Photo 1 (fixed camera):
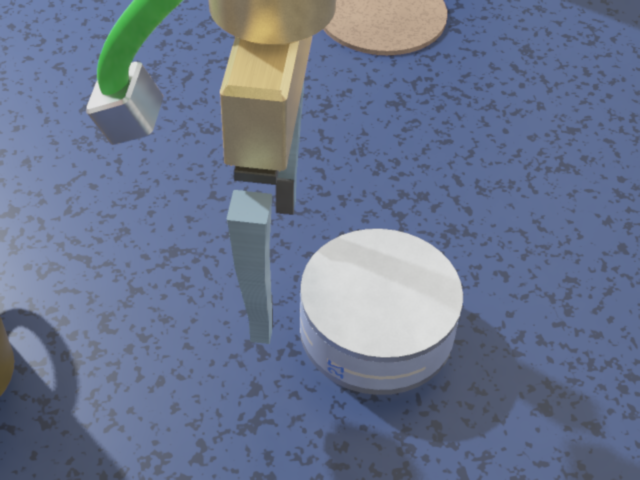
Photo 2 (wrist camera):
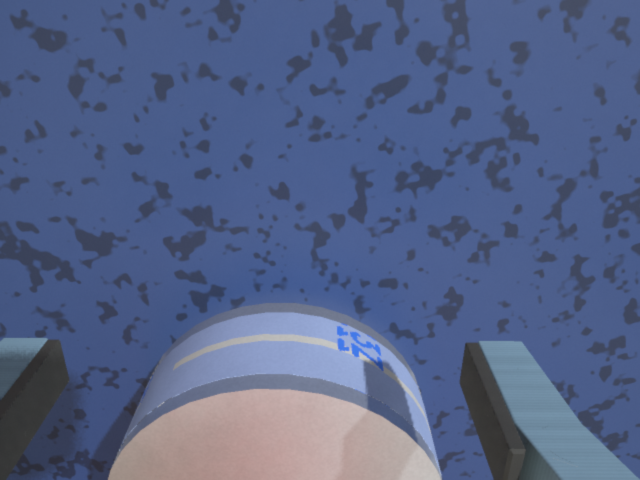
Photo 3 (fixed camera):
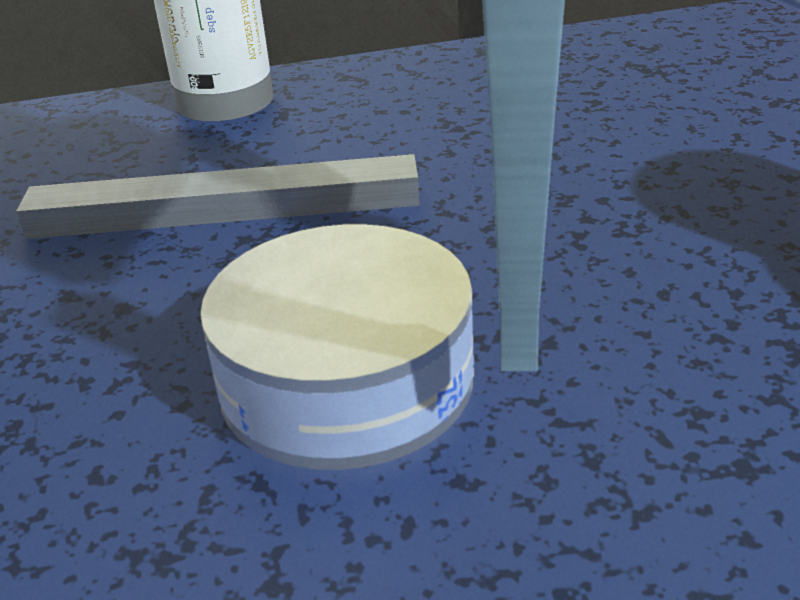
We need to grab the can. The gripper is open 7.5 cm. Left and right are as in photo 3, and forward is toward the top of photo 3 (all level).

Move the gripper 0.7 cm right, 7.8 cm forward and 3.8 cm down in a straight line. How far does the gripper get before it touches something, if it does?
All the way
